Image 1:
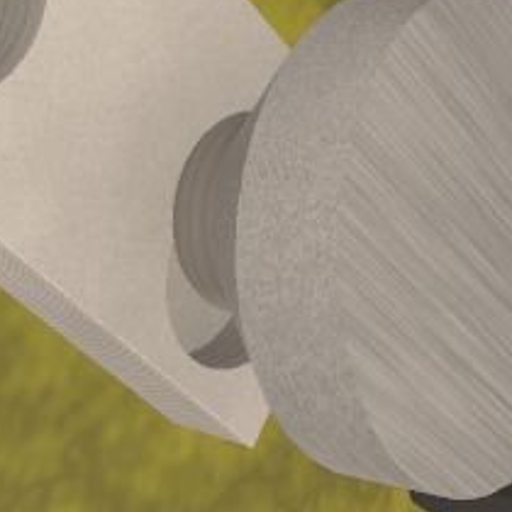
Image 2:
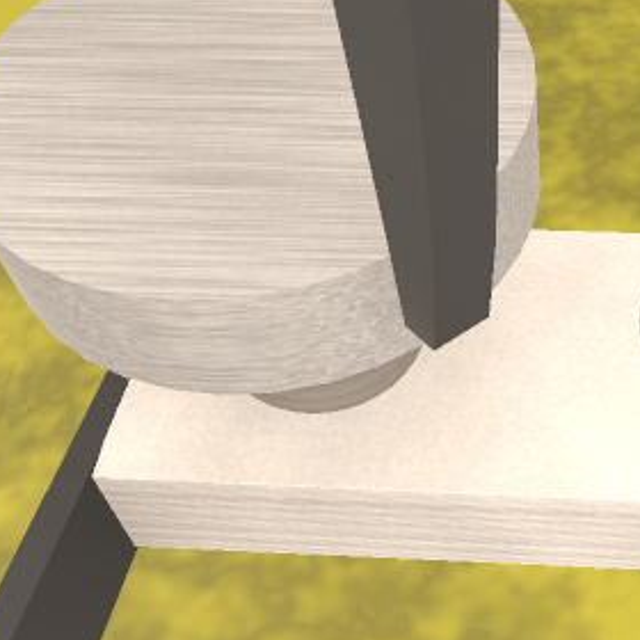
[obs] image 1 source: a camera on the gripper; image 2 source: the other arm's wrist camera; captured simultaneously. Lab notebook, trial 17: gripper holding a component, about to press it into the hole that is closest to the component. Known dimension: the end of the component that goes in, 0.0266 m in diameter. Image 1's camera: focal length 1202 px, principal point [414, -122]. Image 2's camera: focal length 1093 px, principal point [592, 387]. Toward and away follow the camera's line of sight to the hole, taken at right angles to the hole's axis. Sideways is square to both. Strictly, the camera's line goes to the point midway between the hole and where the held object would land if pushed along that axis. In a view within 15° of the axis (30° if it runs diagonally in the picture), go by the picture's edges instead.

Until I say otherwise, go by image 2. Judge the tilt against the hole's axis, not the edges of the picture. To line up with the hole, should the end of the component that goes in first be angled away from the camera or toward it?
toward
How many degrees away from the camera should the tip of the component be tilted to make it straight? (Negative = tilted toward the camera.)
-3°
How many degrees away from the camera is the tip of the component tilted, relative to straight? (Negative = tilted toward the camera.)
3°
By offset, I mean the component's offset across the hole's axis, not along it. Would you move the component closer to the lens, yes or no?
No
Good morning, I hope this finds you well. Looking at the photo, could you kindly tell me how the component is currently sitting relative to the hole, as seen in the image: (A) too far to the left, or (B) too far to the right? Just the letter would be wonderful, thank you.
B
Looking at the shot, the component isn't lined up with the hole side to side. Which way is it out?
Right
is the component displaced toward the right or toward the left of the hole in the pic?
toward the right
